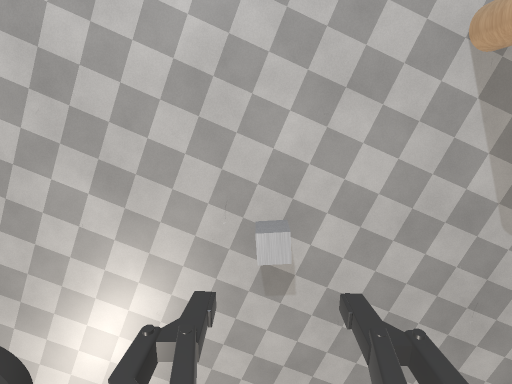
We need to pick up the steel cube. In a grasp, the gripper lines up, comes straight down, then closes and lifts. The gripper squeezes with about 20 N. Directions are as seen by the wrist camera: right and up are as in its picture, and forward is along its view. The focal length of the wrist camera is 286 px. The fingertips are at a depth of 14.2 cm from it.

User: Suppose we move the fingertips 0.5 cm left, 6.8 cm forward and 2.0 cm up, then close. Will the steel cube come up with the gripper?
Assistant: Yes

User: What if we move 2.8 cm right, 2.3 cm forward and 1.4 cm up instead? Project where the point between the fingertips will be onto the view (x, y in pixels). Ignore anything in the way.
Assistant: (323, 261)

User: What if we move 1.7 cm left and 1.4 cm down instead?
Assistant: (242, 328)
